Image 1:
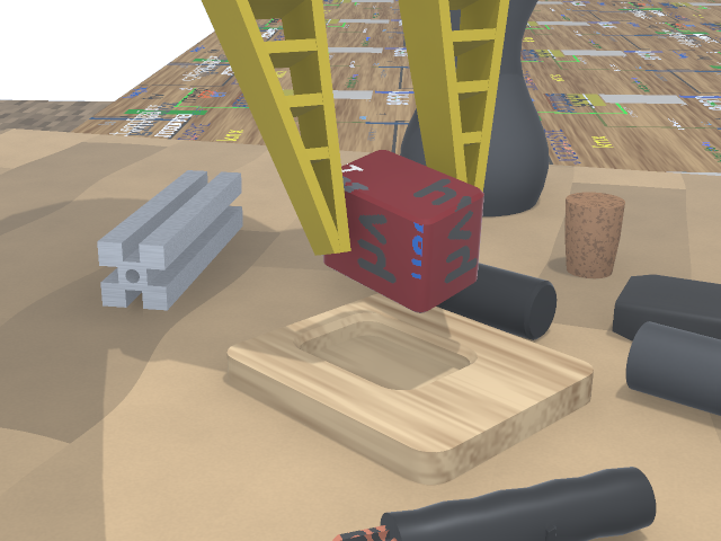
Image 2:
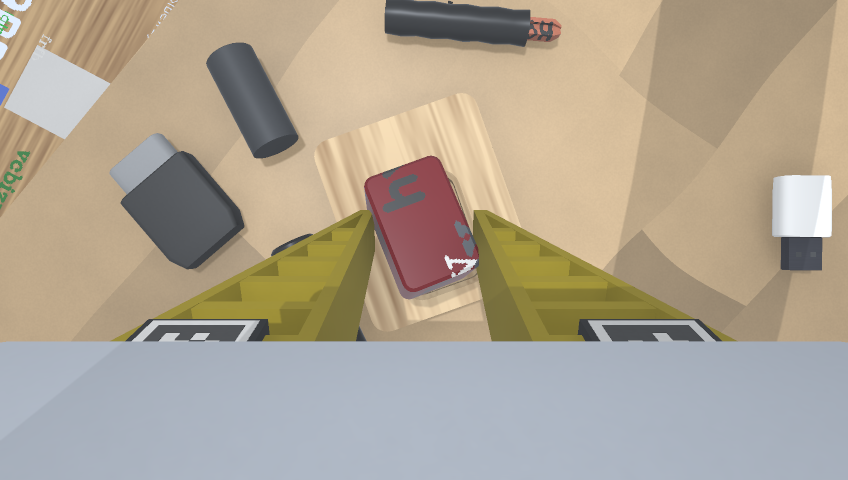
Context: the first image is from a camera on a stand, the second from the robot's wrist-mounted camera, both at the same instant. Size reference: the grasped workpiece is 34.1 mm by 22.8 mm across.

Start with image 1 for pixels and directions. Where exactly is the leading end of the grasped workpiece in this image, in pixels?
(399, 272)

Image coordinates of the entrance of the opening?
(383, 348)

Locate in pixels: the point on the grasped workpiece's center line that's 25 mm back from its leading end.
(402, 182)

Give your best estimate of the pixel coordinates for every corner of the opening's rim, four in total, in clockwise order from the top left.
(290, 340), (368, 312), (479, 356), (402, 391)

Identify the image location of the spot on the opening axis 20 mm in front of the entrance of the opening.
(384, 273)

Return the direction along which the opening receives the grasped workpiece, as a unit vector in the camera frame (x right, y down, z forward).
[0.00, 0.94, 0.34]

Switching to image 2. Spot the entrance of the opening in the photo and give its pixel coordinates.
(431, 234)

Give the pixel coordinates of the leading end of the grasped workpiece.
(416, 239)

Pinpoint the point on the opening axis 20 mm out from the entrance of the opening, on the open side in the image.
(432, 233)

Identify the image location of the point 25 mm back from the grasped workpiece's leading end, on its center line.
(422, 221)

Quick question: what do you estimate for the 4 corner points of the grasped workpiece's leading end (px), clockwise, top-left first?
(367, 205), (427, 183), (466, 274), (405, 298)

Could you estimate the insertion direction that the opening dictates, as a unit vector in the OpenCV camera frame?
[0.00, 0.01, 1.00]

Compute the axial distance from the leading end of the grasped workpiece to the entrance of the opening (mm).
19 mm

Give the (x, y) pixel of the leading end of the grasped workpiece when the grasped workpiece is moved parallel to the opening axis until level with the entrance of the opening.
(417, 240)

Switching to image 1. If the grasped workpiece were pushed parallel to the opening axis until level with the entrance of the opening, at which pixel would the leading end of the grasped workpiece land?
(397, 342)

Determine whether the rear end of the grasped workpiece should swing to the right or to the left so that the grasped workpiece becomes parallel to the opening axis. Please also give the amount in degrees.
left, 1°

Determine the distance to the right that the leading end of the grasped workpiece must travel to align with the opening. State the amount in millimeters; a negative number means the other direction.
-4

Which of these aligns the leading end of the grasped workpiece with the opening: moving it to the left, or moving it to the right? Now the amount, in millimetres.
left, 4 mm

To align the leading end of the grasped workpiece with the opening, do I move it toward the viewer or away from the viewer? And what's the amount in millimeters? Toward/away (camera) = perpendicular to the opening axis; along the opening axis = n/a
toward, 4 mm

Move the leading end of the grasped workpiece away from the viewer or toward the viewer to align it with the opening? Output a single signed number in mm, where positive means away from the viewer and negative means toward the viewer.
-4

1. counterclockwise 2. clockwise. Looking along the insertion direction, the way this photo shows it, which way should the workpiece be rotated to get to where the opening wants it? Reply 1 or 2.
2

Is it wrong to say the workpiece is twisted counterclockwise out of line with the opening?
No

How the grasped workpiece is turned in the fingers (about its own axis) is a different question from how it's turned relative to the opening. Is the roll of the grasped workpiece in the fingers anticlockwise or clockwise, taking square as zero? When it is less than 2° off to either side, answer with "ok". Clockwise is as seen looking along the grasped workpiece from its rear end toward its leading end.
anticlockwise

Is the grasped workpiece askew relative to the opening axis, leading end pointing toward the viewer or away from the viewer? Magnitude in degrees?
away, 12°

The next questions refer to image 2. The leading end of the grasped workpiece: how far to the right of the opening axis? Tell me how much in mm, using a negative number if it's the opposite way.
-5

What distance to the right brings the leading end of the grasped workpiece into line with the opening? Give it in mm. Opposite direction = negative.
5

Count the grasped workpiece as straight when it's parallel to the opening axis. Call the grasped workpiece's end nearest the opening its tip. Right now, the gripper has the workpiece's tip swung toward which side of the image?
Left

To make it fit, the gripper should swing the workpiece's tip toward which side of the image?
Right
